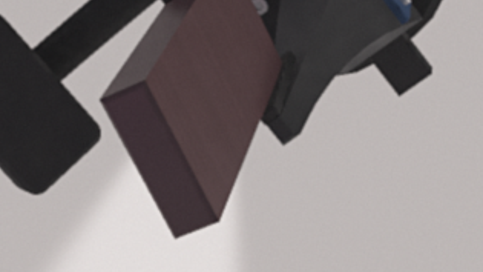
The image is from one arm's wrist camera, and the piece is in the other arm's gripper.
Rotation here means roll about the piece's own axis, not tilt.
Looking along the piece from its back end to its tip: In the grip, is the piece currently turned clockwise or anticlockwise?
anticlockwise

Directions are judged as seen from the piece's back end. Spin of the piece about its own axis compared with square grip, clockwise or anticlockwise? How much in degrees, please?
13° anticlockwise
